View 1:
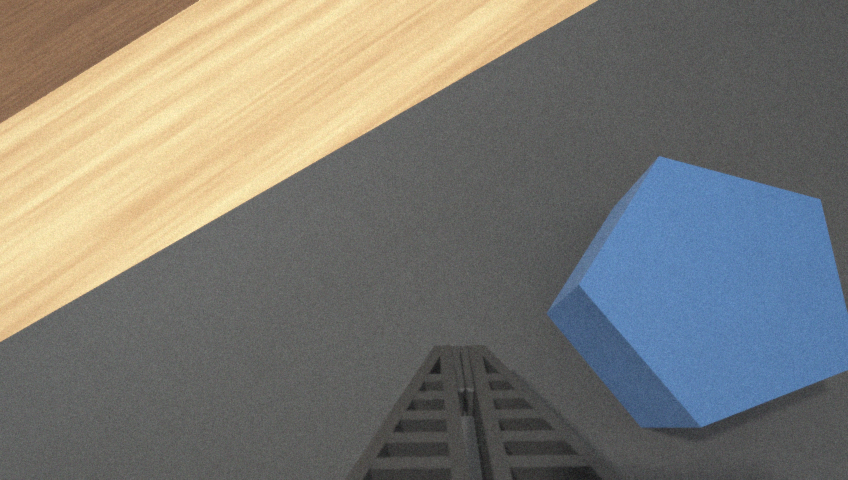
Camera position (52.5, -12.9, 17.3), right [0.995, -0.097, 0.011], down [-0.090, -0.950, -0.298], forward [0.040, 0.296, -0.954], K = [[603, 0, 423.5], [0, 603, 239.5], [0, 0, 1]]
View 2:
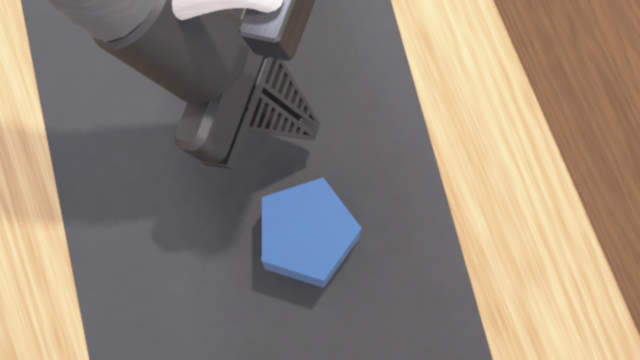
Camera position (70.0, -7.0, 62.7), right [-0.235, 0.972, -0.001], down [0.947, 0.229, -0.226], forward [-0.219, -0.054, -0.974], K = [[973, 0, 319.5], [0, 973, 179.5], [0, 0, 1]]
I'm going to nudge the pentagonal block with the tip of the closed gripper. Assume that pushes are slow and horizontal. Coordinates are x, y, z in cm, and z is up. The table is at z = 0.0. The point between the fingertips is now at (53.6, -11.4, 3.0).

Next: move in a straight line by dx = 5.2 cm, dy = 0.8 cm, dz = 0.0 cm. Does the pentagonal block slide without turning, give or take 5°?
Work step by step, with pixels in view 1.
The push goes from (459, 357) to (668, 303).
In view 1, it goes mostly right.
The center of mass is at (689, 297). Projected to the push's height, it's at (710, 287).
The push's line passes through the center of mass.
Pushing right, through the center of mass, slides it with almost no turn.
Answer: Yes

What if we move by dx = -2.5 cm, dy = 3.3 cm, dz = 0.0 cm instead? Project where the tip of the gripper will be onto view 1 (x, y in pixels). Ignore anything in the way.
(342, 231)
